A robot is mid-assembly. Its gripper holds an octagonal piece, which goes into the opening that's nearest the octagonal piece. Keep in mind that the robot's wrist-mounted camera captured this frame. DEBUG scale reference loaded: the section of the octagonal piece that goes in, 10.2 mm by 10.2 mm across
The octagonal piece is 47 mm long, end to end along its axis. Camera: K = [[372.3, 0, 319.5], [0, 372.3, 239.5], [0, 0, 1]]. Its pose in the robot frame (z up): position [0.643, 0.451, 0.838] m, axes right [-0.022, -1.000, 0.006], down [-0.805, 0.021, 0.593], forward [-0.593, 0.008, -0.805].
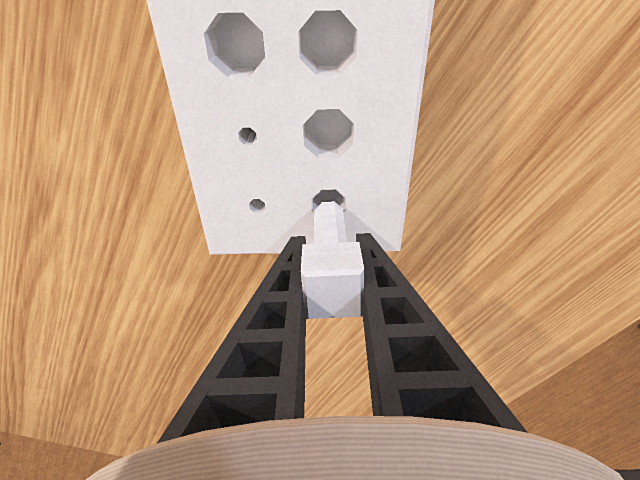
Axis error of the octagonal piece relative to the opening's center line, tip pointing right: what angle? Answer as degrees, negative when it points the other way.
0
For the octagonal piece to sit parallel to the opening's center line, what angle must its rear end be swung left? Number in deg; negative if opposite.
0
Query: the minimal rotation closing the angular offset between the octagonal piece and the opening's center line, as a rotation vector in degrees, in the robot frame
[0, -6, 0]
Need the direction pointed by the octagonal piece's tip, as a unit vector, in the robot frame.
[-0.11, 0.00, -0.99]
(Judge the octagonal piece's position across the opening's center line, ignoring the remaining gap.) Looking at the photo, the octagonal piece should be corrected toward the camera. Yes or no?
Yes
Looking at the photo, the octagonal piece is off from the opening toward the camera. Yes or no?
No
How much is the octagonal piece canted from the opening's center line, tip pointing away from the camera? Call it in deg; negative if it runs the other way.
6
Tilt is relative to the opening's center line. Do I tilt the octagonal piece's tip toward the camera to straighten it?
Yes.
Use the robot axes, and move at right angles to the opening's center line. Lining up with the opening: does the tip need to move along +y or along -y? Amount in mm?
0 mm
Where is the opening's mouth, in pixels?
(328, 204)
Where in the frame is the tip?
(328, 214)
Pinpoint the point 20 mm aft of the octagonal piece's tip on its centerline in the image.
(330, 242)
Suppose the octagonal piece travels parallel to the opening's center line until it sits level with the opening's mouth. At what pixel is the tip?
(328, 209)
